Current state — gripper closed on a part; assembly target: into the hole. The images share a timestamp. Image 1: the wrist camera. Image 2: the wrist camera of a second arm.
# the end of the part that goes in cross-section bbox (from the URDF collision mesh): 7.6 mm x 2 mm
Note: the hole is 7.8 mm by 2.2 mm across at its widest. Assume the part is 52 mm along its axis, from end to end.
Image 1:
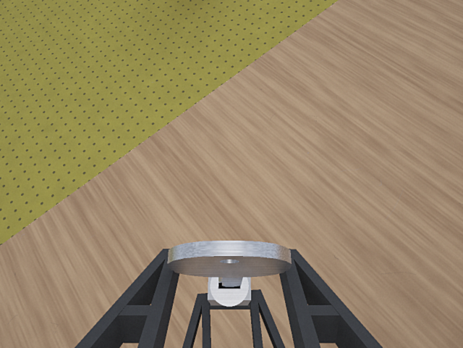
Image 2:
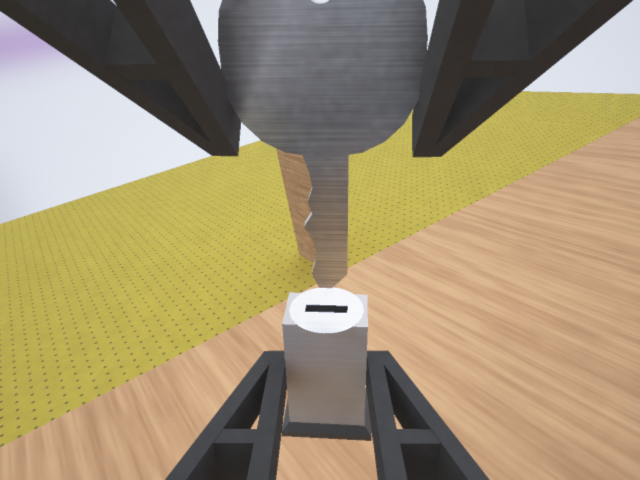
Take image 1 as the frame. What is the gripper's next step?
It's lined up and straight, so guide it straight in.
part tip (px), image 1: (229, 283)
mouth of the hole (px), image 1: (229, 285)
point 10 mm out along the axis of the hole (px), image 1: (229, 281)
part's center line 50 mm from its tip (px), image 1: (229, 250)
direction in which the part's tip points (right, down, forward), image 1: [-0.01, 0.43, 0.90]
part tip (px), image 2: (326, 284)
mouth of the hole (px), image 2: (326, 308)
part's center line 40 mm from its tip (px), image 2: (321, 41)
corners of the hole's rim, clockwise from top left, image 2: (305, 304), (347, 305), (347, 313), (304, 312)
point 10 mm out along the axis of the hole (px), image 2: (325, 262)
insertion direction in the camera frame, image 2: [0.02, 0.87, 0.49]
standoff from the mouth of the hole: 5.3 mm
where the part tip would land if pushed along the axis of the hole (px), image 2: (326, 308)
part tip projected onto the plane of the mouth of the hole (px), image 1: (229, 285)
